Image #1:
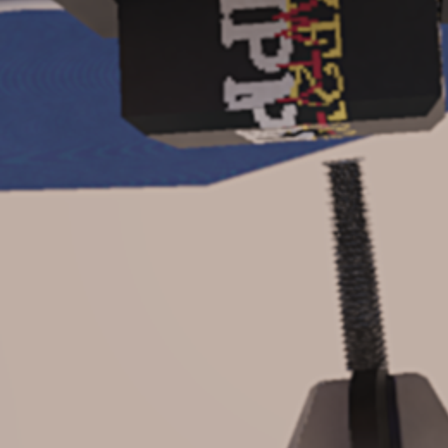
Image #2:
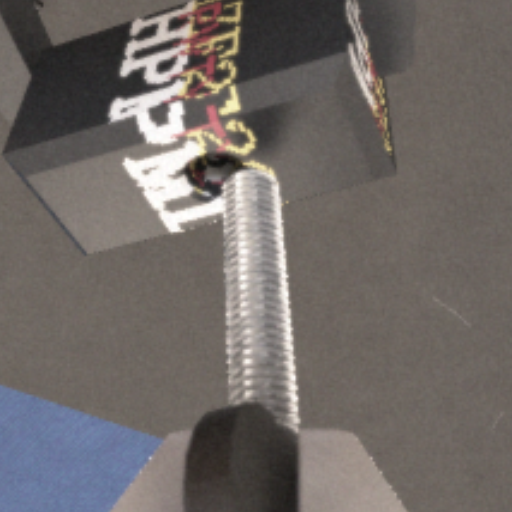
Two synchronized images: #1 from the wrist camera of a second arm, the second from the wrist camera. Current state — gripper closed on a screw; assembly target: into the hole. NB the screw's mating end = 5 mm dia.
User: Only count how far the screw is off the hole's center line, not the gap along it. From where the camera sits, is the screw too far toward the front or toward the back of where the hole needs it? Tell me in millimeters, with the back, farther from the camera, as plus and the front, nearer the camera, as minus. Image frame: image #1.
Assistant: -1.5 mm
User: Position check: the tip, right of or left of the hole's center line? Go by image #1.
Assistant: right
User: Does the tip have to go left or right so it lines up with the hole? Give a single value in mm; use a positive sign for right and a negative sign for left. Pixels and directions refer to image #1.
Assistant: -3.7
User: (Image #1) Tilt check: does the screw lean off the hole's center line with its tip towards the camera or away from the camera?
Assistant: towards
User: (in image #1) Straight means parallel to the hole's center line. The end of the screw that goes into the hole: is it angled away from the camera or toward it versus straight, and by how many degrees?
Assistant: Toward the camera, 5°
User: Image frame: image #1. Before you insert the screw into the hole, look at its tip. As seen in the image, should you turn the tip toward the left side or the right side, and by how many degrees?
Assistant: The right side, 4 degrees
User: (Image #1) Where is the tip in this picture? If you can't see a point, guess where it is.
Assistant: (343, 159)
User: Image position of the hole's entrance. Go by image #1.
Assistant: (308, 133)
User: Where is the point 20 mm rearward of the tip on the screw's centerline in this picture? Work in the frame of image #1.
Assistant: (364, 341)
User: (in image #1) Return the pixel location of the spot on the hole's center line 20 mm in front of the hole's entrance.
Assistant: (317, 315)
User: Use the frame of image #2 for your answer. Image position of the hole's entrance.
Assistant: (216, 178)
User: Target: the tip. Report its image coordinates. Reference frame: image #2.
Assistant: (250, 186)
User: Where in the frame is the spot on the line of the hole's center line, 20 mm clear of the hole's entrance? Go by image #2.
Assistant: (197, 367)
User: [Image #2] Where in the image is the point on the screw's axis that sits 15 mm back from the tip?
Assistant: (259, 337)
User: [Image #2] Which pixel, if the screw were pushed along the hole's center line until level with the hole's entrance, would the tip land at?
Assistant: (252, 161)
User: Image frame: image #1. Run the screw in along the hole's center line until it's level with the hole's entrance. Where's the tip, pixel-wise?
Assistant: (341, 130)
